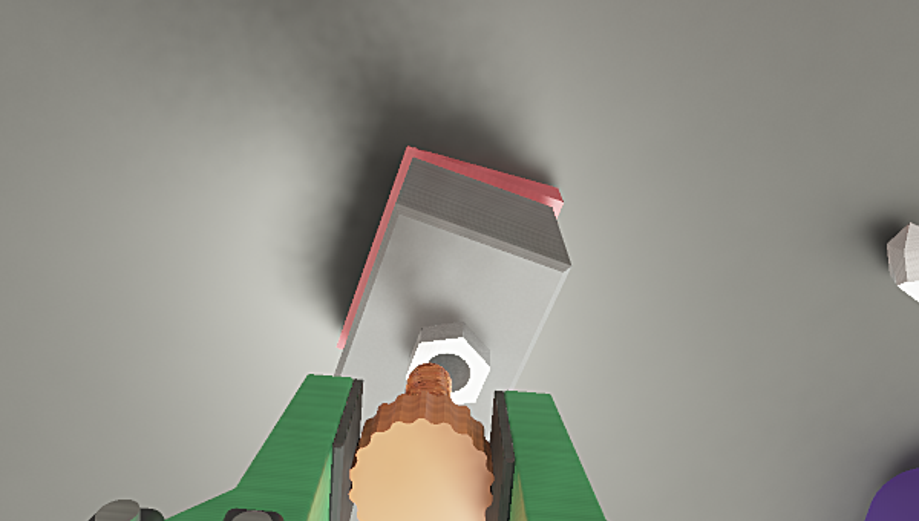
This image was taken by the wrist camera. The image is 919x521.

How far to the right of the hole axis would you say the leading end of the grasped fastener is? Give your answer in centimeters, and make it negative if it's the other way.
-0.40

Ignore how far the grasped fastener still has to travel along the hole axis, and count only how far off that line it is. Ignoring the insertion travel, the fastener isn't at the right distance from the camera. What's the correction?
Move it farther from the camera.

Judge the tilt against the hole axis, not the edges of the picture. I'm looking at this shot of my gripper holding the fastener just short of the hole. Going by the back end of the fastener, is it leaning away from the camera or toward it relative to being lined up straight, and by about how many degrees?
Toward the camera, 9°

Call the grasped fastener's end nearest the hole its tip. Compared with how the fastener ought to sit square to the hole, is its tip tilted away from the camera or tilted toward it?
Away from the camera

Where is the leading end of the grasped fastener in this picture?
(429, 382)

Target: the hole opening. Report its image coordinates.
(447, 372)

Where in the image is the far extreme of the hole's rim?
(445, 392)

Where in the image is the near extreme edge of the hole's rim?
(449, 352)

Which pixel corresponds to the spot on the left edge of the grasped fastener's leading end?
(407, 380)

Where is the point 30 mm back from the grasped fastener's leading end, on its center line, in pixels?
(422, 462)

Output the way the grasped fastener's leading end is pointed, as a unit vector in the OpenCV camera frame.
[0.03, -0.15, 0.99]

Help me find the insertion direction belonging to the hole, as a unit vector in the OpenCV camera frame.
[0.07, -0.30, 0.95]

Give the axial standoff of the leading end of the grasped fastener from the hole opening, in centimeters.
0.83 cm

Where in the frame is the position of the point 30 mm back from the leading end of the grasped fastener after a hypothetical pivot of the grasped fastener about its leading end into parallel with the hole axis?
(416, 485)

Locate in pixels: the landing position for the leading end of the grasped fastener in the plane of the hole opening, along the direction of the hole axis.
(431, 361)
